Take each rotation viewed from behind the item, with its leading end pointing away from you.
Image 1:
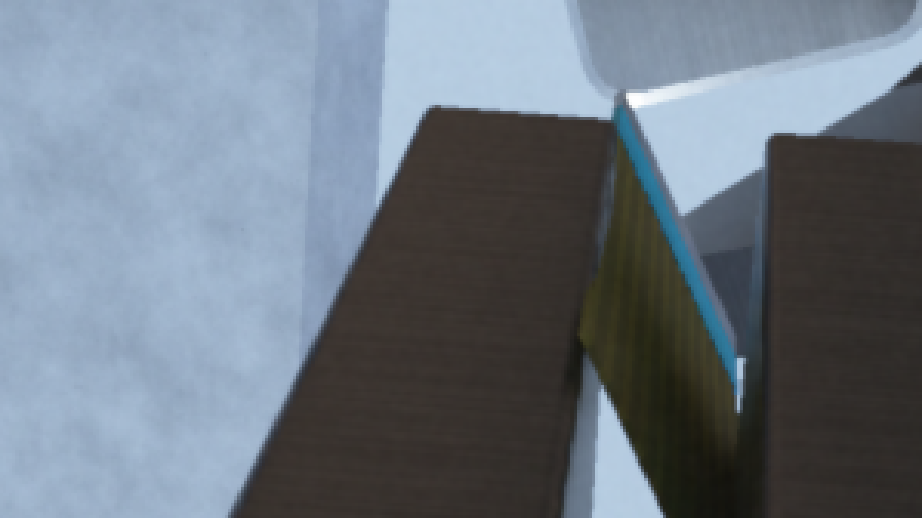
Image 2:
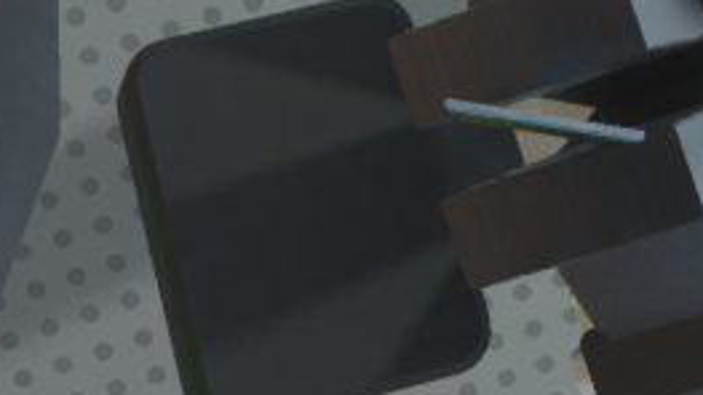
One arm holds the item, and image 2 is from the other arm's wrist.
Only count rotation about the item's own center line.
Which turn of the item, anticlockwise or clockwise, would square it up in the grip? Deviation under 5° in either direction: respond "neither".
Clockwise

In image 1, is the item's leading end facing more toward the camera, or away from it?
Away

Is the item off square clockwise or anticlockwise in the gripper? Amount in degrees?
Anticlockwise, 28°
